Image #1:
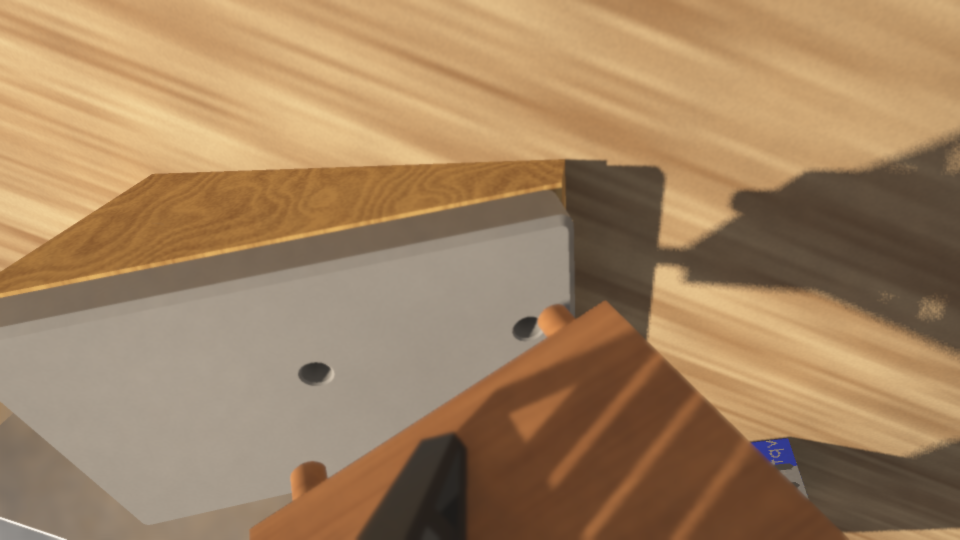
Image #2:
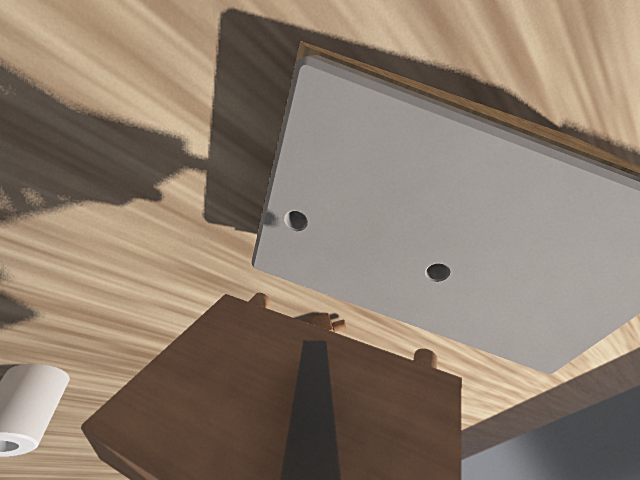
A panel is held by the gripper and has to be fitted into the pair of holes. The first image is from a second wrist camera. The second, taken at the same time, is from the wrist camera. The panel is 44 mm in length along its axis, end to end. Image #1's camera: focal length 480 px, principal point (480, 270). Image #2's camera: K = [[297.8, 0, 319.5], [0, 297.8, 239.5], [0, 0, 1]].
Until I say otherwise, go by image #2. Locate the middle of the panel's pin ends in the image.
(337, 324)

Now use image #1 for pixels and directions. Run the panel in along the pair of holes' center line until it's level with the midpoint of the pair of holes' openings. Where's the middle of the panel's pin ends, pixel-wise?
(422, 305)

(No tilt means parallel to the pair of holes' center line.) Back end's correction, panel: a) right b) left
b

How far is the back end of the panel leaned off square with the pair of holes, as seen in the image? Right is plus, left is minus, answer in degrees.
13°

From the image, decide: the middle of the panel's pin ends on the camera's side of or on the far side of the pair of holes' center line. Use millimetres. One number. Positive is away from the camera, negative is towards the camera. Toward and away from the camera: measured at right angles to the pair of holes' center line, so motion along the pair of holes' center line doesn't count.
-12

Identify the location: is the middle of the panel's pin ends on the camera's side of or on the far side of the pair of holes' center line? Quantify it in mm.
camera's side, 12 mm

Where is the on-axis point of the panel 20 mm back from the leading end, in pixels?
(480, 504)

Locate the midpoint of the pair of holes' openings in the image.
(423, 351)

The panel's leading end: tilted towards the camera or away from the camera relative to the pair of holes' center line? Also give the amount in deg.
away, 1°

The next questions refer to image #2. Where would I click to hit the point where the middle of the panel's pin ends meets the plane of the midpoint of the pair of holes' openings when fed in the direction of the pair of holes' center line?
(345, 273)

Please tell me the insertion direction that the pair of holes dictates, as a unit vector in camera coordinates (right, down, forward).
[0.18, -0.54, 0.82]

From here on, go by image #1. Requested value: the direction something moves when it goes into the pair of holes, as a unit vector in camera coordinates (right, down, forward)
[-0.16, -0.58, 0.80]

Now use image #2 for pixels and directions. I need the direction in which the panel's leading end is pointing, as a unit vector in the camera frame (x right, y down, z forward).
[0.39, -0.44, 0.81]

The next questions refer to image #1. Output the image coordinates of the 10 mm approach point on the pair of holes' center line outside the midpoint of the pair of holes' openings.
(427, 388)

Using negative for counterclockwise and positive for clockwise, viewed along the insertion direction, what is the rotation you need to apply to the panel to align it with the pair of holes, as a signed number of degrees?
+15°

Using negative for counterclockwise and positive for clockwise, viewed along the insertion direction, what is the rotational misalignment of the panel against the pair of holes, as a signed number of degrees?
-15°

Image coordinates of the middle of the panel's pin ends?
(431, 391)

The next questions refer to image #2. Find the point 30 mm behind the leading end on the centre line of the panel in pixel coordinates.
(280, 436)

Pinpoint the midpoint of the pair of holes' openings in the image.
(367, 247)

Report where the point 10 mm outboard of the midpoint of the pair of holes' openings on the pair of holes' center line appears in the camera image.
(365, 267)

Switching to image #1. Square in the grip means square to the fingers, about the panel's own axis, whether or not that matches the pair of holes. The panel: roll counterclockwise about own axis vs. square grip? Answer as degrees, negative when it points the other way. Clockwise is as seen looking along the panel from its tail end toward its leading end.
1
